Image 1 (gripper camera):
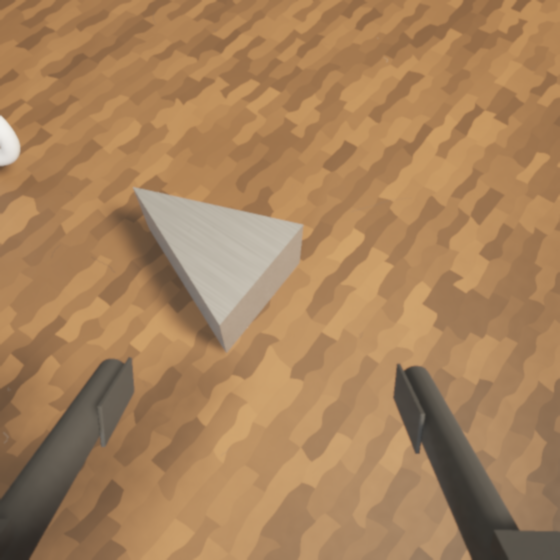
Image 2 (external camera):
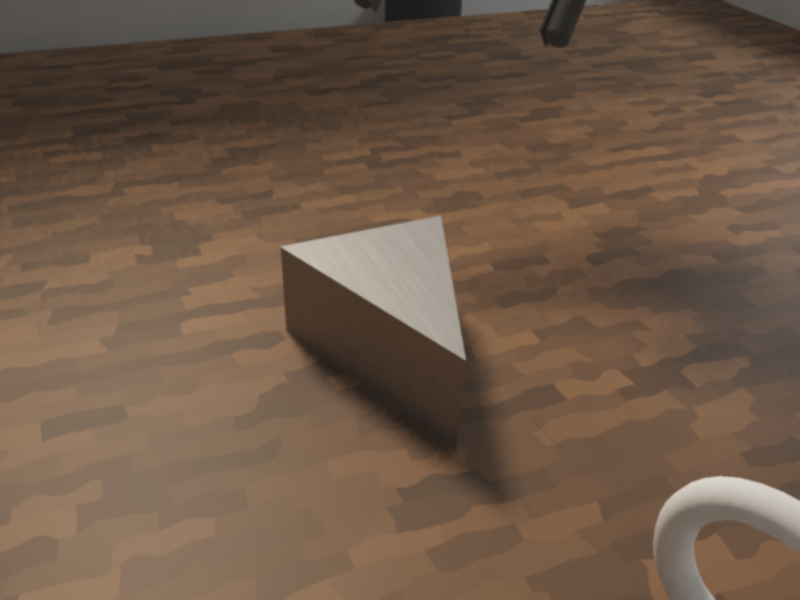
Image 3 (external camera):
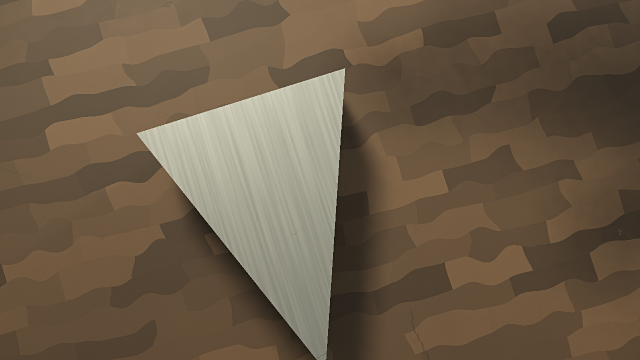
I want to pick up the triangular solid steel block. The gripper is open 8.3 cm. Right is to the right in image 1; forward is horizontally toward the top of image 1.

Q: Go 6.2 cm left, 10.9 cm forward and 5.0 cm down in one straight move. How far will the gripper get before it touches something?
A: All the way
